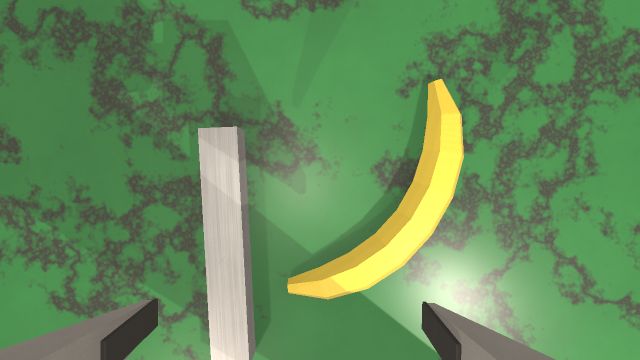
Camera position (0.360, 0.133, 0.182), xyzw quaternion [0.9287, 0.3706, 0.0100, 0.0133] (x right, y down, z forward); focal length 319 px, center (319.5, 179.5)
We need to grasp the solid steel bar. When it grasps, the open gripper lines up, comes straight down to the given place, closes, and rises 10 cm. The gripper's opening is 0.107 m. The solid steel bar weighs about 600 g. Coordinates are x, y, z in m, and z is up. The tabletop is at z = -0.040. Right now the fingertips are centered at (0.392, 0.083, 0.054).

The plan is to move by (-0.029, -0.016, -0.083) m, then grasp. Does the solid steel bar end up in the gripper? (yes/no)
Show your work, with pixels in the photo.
Open fingertips: (172, 244) and (333, 246)
Their height above the table: 0.011 m
Way in: clear.
The fingers overlap it by 0.010 m from their tips.
Width at the pads: 0.024 m
Once gripped, the pads press on it head-on.
Weight: about 600 g
Center of mass: (228, 245), 0.001 m horizontally from the middle of where it's gripped
The pads can hold that.
Answer: yes
